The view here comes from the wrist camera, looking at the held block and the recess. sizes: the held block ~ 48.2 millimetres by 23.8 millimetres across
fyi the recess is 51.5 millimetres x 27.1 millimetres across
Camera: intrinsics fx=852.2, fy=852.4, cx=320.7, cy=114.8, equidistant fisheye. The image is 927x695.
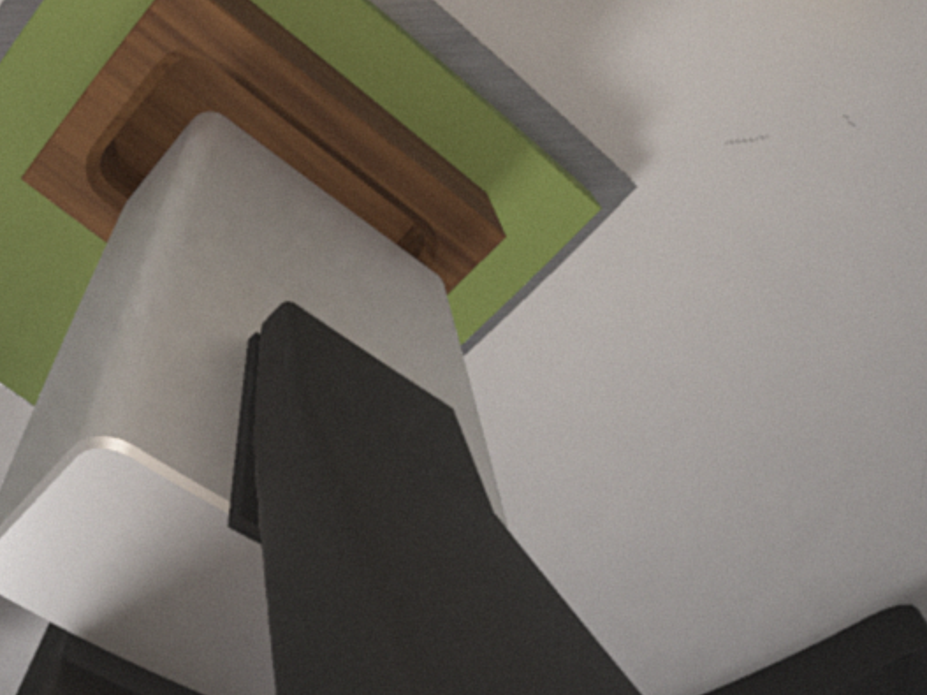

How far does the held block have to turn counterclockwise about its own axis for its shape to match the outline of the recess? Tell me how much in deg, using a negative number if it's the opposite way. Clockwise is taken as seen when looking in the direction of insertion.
-1
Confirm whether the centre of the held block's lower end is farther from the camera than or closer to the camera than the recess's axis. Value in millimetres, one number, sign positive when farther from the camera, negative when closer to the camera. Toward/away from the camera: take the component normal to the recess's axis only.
3.4
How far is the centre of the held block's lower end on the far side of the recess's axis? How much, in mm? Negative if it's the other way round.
3.4
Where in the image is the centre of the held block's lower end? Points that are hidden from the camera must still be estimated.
(286, 252)
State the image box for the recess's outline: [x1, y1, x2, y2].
[85, 47, 438, 350]
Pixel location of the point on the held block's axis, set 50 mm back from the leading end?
(274, 478)
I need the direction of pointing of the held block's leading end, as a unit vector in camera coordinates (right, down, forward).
[-0.01, -0.33, 0.94]
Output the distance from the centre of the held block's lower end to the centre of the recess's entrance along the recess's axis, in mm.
6.8 mm
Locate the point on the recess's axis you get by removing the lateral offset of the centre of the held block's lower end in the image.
(260, 230)
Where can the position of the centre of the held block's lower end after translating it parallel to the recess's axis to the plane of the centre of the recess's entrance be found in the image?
(287, 232)
